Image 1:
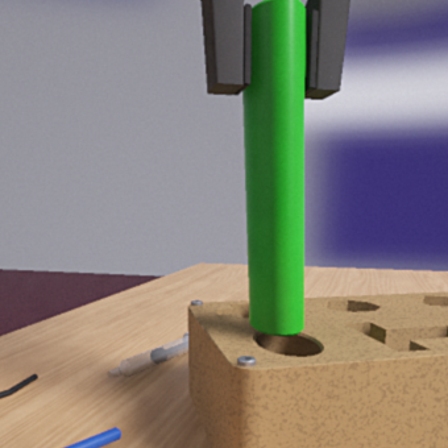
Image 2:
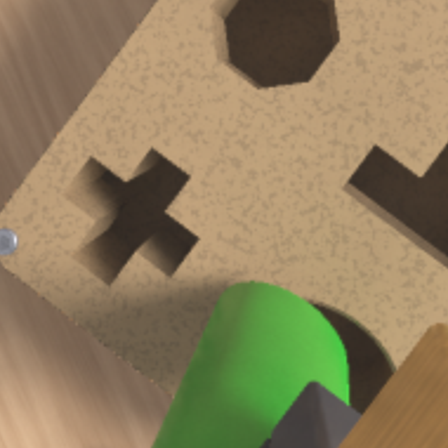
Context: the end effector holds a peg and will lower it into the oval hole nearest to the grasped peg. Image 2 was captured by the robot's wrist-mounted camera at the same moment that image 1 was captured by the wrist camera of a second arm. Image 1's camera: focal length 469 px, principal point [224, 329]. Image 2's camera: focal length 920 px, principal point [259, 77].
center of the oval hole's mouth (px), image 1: [287, 341]
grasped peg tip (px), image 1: [276, 326]
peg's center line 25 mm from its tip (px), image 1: [275, 265]
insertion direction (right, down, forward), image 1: [0.00, 0.97, 0.26]
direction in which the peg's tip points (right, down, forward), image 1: [0.04, 0.96, 0.26]
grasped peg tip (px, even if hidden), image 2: [281, 337]
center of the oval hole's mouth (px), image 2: [325, 365]
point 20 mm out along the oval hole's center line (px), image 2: [328, 393]
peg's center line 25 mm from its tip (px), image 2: [275, 374]
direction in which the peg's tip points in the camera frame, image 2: [0.08, -0.02, 1.00]
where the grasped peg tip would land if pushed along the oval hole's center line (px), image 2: [281, 333]
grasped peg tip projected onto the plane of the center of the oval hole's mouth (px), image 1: [275, 333]
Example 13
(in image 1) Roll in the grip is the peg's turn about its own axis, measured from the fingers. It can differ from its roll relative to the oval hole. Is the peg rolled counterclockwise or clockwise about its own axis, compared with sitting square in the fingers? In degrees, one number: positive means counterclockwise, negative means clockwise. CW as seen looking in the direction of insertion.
0
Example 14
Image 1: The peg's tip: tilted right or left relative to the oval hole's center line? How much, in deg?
3° right
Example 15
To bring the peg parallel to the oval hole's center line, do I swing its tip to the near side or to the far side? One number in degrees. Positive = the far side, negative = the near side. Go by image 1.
-1
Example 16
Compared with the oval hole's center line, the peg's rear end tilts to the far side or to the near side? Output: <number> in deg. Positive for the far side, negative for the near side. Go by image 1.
-1
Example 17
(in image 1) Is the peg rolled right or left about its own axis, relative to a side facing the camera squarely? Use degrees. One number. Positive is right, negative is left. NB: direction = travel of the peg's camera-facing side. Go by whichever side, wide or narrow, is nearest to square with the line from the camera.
19
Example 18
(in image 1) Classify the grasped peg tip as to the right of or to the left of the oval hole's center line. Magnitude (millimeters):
4.6 mm left
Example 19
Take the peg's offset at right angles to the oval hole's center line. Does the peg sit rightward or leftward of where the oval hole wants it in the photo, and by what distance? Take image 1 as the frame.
Leftward, 4.6 mm
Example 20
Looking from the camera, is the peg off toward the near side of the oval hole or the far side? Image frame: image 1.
Far side
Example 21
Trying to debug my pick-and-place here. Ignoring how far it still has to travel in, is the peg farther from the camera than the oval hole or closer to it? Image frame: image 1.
Farther
